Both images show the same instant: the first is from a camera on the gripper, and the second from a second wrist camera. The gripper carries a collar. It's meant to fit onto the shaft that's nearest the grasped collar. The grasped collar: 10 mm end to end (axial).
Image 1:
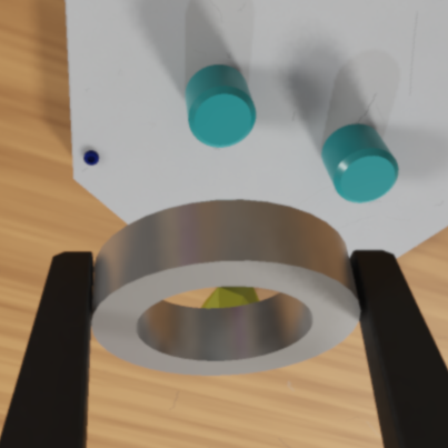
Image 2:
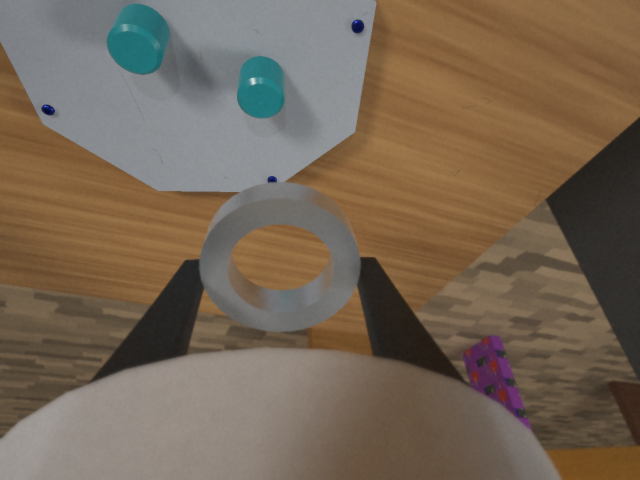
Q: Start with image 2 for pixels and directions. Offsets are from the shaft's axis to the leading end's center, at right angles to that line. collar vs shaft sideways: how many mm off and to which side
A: 7.8 mm, right

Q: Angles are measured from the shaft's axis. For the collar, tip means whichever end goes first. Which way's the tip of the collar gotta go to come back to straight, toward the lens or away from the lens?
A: Toward

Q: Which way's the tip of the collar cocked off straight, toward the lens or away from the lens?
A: Away

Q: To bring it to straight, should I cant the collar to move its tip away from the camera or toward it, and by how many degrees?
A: Tip toward the camera, 21°

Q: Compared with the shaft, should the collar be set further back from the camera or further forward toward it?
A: Further forward

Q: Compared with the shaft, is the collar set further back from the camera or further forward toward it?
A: Further back

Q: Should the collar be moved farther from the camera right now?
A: No
